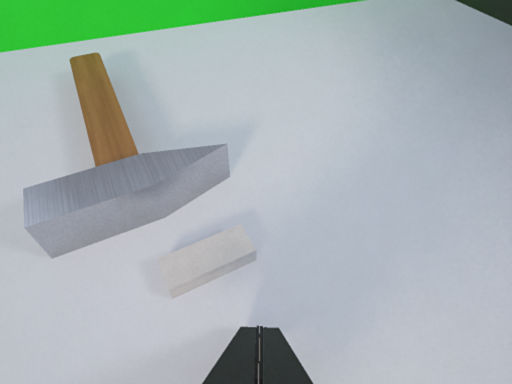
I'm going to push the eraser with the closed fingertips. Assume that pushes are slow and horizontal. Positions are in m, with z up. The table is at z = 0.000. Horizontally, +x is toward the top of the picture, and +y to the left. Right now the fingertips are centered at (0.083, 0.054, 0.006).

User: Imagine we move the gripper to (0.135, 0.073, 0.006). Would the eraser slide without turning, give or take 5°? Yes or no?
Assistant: No

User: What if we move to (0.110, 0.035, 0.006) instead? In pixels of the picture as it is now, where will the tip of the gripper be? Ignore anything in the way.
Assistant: (294, 283)
